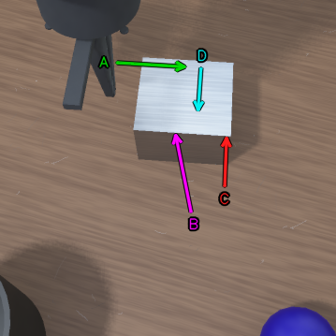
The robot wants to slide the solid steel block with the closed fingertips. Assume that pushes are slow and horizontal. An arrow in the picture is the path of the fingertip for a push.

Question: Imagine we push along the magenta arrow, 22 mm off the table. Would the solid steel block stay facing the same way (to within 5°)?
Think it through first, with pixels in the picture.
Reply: The push goes from (190, 211) to (175, 135).
In the picture, it goes mostly up.
The center of mass is at (184, 112).
The push's line passes left of the center of mass.
Pushing up, left of the center of mass, turns it clockwise.
Answer: No
